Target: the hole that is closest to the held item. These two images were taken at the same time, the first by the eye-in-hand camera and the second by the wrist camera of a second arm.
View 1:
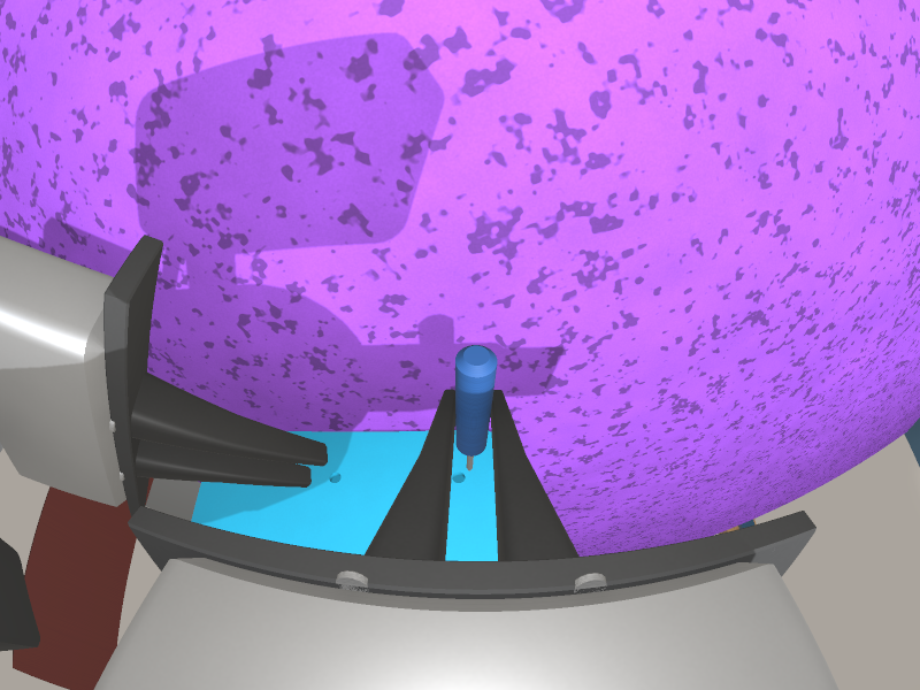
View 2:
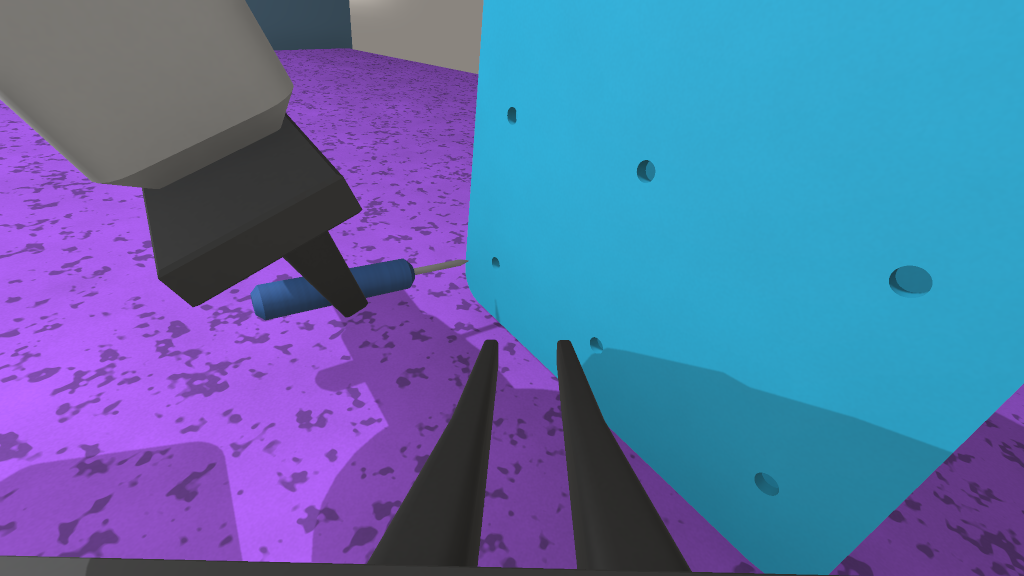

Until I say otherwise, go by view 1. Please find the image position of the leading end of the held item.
(469, 470)
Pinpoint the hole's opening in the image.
(458, 477)
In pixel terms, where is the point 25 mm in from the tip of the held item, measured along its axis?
(471, 441)
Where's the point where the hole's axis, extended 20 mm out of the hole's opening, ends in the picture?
(457, 456)
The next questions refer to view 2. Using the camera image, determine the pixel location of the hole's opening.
(495, 263)
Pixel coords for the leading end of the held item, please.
(468, 260)
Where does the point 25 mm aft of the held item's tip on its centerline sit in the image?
(404, 273)
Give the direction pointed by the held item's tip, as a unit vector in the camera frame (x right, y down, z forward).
[0.81, -0.21, 0.54]
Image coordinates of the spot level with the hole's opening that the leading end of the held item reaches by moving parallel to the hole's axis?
(489, 255)
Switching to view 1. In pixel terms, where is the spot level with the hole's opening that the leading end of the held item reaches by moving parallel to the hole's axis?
(469, 479)
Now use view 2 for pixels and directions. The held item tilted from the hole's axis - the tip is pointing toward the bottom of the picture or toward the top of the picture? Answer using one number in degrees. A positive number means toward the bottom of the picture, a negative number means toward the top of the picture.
+2
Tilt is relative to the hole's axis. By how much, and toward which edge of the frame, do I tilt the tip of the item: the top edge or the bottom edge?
2° toward the top edge
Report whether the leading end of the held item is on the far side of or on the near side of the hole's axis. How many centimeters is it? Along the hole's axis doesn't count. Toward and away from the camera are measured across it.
0.29 cm to the far side
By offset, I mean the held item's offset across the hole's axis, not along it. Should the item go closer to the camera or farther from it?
Closer
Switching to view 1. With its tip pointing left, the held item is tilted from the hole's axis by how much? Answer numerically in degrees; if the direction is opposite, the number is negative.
+2
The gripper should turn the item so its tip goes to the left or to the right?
So the tip goes to the right.
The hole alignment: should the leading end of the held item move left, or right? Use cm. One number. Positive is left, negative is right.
+0.44
